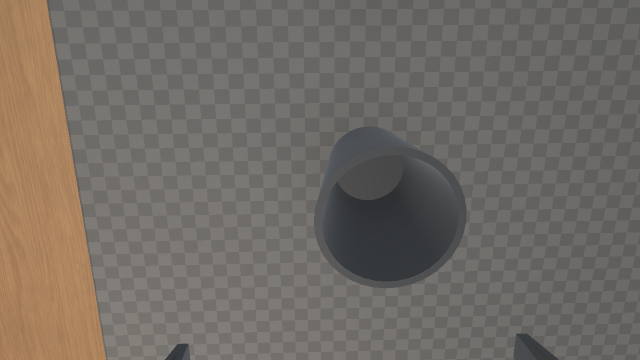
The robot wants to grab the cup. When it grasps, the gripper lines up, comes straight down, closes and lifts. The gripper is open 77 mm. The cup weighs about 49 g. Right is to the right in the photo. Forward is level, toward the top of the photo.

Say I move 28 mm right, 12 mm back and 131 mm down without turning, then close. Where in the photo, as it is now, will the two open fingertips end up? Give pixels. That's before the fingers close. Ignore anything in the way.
(306, 199) and (465, 195)

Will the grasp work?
Yes.

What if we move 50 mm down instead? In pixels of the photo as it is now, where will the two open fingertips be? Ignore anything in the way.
(221, 255) and (455, 249)

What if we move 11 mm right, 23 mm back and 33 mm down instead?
(254, 346) and (500, 338)

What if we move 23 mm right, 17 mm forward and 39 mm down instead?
(291, 221) and (547, 215)

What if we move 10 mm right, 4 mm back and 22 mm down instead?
(245, 317) and (519, 309)
